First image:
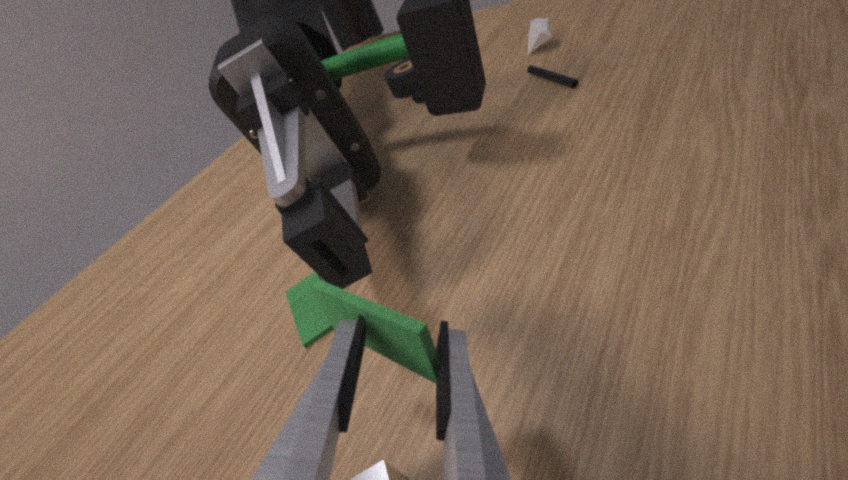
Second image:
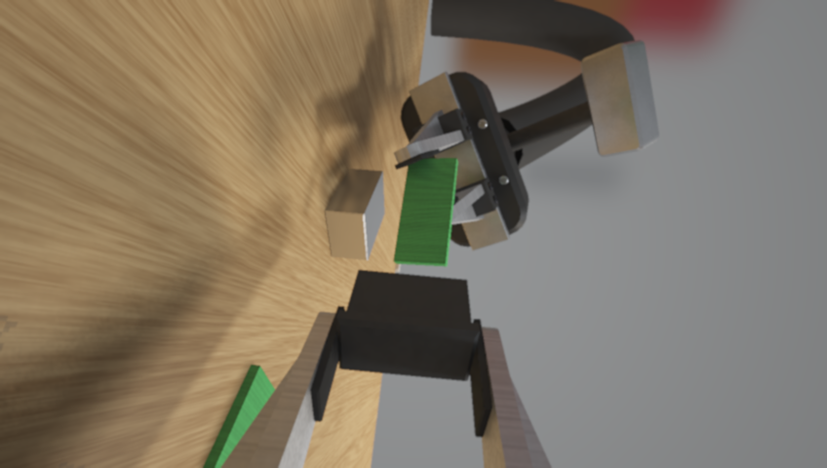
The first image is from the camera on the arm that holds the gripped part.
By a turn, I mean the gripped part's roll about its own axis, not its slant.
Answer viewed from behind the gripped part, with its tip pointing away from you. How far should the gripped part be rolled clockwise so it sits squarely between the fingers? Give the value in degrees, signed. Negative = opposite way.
32.4

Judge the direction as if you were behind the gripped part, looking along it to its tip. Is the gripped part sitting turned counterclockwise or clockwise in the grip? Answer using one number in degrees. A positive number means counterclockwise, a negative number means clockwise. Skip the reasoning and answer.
32.4

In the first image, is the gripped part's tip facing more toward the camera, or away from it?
away

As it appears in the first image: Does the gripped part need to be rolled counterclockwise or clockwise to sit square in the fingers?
clockwise
